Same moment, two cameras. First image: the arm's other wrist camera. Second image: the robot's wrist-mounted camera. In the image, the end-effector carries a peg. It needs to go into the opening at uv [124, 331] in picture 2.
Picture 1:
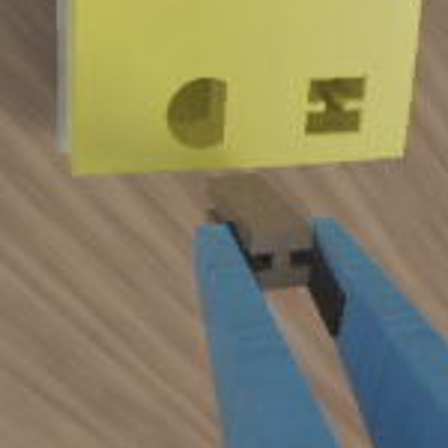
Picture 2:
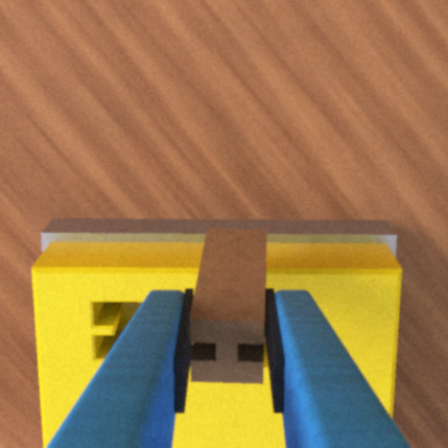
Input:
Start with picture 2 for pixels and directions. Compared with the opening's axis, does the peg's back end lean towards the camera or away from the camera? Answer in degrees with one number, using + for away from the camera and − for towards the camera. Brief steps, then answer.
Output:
Tip at [236, 255]
30 mm back along its center line: [228, 341]
If it were straight, that would be at [236, 317]
The difference has a component of 25.3 px away from the camera
At about 5.81 px/mm, that's 25.3 / 5.81 = 4.4 mm
Its back end leans asin(4.4 / 30) = 8° that way, so its tip points towards the camera
Answer: 8
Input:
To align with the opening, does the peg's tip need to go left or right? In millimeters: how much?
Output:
19.2 mm left
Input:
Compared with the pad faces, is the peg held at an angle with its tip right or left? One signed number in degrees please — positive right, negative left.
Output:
3
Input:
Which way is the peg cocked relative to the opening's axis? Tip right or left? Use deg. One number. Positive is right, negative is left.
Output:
1
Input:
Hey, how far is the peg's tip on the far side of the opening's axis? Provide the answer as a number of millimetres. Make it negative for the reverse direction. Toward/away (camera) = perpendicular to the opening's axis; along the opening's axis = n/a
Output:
-22.6
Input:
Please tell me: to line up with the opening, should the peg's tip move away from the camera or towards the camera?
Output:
Away
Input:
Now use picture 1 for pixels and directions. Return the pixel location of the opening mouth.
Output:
[335, 106]
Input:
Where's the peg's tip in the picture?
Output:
[231, 200]
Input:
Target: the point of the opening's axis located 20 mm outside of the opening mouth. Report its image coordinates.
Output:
[368, 143]
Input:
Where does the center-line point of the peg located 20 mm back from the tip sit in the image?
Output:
[259, 234]
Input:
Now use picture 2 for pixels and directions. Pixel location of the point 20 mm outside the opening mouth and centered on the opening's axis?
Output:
[108, 377]
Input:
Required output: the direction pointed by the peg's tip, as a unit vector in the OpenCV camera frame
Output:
[0.04, -0.39, 0.92]
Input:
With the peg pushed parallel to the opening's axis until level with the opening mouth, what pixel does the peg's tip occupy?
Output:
[237, 247]
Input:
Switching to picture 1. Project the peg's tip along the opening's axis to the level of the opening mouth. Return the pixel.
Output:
[226, 190]
